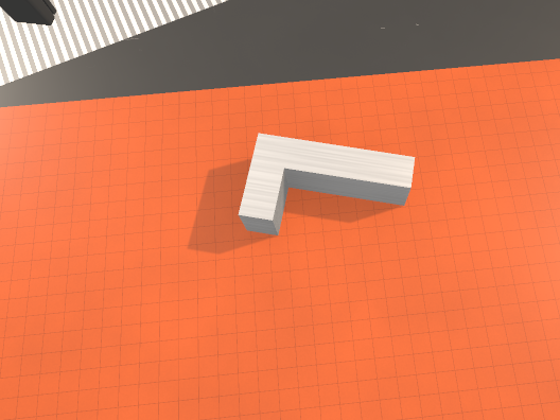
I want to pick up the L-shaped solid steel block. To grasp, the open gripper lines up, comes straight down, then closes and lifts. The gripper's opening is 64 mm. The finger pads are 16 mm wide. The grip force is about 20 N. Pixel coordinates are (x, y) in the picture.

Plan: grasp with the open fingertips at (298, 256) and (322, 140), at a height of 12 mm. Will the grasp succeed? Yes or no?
Yes
